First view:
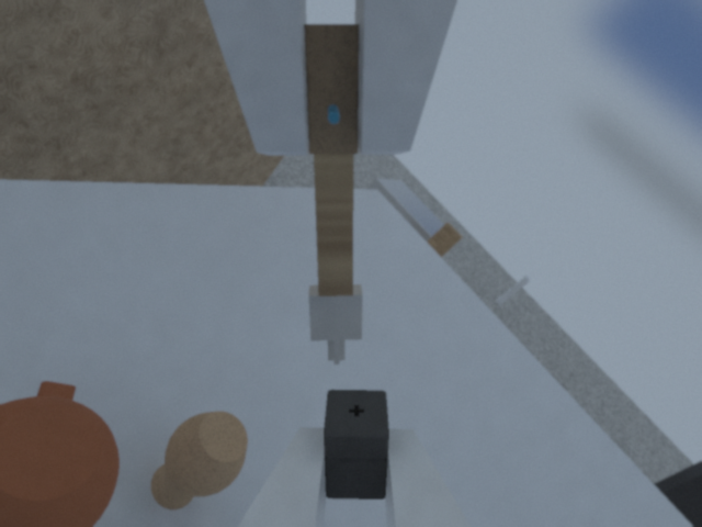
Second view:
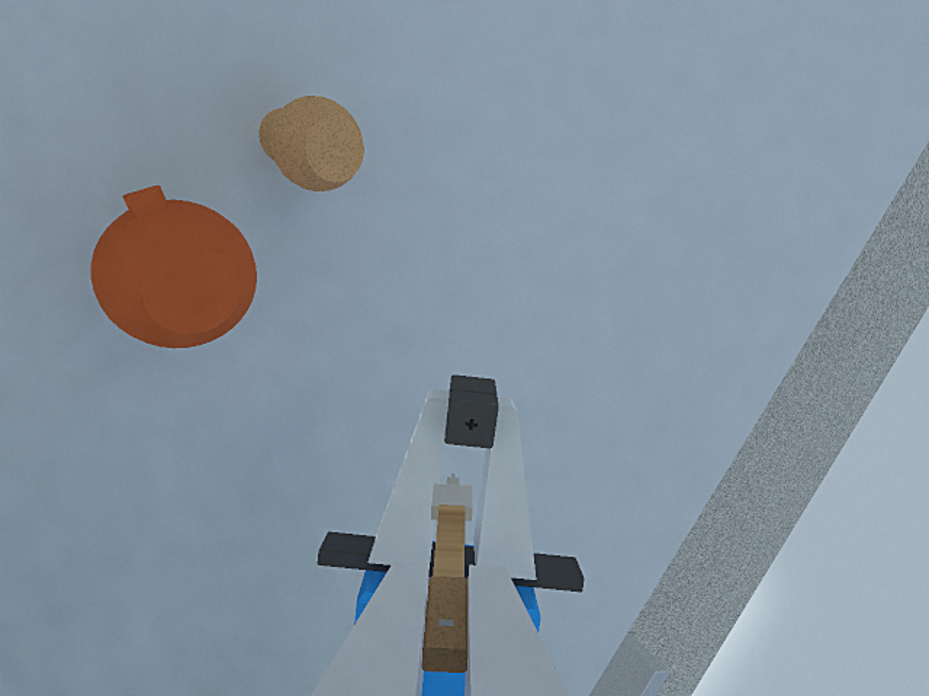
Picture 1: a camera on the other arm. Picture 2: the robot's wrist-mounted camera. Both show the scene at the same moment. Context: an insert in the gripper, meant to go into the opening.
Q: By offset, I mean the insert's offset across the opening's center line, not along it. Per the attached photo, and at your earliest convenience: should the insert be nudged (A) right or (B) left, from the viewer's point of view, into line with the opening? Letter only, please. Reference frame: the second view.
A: A
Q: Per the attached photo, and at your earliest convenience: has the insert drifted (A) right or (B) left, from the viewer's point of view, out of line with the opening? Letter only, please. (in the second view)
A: B
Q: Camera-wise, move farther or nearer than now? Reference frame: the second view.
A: Nearer
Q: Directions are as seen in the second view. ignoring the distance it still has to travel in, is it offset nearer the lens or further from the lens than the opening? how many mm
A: further from the lens, 6.6 mm
